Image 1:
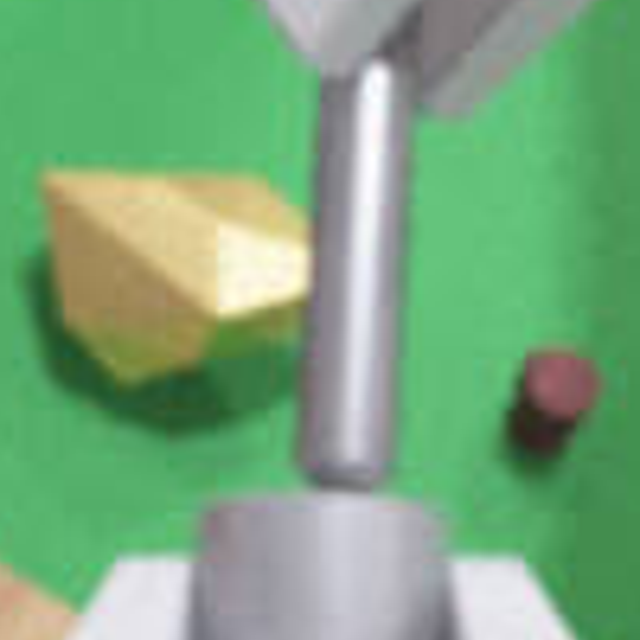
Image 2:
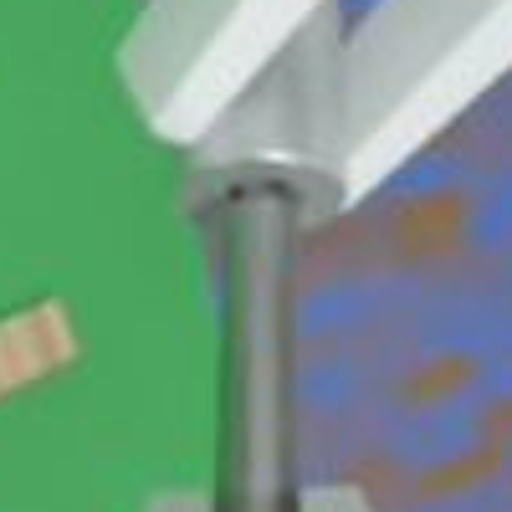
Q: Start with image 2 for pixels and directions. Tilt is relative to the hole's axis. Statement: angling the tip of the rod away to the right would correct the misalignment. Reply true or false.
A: false

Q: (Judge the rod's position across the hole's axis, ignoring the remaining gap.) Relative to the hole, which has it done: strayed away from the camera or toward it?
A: toward

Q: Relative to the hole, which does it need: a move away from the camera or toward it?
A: away

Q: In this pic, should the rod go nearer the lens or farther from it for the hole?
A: Farther
